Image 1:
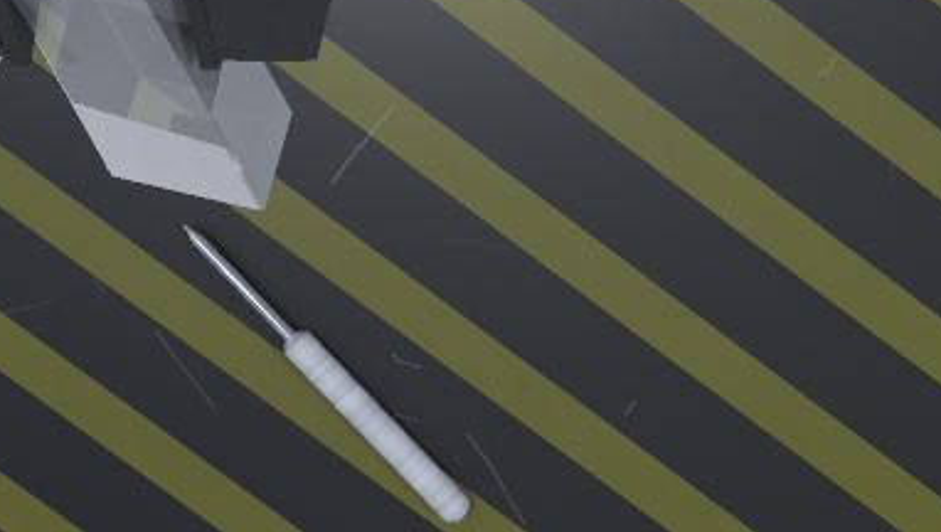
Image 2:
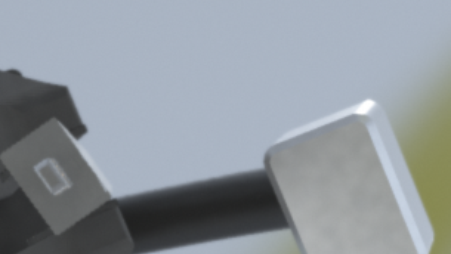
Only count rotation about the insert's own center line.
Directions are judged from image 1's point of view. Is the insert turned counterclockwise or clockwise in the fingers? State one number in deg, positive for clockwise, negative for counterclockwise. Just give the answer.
13.0
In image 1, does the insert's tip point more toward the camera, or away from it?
away
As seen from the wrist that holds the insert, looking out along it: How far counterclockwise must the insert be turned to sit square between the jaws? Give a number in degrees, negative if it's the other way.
13.0
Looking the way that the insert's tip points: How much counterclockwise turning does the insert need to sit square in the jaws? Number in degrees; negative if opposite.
13.0
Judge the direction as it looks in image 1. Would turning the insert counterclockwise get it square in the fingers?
yes
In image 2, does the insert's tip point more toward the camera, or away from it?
toward
